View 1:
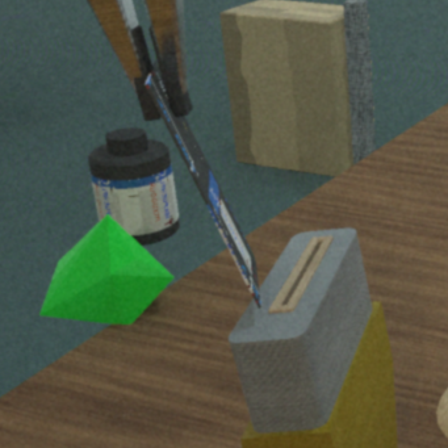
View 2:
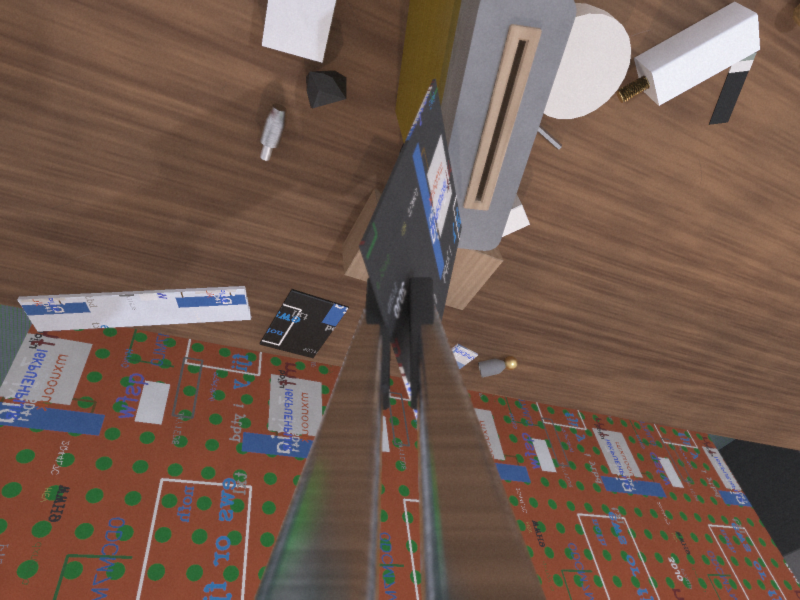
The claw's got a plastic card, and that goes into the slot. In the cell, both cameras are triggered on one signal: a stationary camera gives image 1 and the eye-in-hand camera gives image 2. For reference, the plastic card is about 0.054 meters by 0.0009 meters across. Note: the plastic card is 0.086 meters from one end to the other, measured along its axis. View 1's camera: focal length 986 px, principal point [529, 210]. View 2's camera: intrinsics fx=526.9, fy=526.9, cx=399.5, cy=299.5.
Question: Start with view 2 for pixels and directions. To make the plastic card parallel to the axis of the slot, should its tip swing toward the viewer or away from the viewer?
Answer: Toward

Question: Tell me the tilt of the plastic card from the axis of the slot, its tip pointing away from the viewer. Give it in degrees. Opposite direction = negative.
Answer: 4

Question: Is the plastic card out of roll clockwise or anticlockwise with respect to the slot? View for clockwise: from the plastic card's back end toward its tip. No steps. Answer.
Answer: Anticlockwise

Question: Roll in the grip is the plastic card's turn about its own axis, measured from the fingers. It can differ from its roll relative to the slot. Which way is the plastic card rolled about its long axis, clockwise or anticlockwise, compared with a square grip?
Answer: Anticlockwise

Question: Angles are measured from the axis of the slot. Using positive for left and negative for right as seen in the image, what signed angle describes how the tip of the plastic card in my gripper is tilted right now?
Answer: -11°

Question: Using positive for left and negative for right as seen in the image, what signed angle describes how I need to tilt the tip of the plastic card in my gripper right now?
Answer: 11°

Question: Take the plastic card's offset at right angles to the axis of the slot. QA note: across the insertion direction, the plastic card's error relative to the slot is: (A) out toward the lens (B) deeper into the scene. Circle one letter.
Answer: B
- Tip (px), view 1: [257, 282]
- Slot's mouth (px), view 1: [302, 269]
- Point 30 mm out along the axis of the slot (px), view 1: [285, 198]
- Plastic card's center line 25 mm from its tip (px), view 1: [228, 224]
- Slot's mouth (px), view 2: [498, 130]
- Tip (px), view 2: [448, 159]
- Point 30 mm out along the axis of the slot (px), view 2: [512, 179]
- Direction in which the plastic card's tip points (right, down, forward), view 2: [0.21, -0.66, 0.72]
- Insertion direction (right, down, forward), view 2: [0.00, -0.69, 0.72]
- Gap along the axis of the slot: 2.0 mm
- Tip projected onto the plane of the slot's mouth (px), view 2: [448, 157]
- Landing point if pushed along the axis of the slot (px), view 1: [258, 287]

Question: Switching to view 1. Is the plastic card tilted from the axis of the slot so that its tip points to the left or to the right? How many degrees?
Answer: Right, 11°

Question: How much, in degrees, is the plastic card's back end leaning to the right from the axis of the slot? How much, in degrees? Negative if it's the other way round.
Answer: -11
